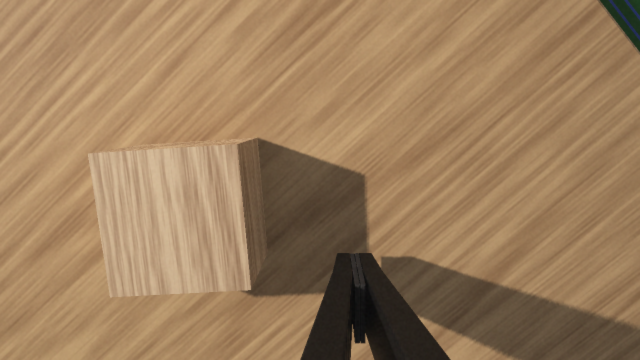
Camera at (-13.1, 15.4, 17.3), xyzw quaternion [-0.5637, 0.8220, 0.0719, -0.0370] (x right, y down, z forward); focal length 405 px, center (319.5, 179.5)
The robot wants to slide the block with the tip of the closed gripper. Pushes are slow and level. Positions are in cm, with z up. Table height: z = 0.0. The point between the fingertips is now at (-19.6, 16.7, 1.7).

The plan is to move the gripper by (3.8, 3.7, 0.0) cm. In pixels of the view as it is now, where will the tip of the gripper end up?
(233, 223)

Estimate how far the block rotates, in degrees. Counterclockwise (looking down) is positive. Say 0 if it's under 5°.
0
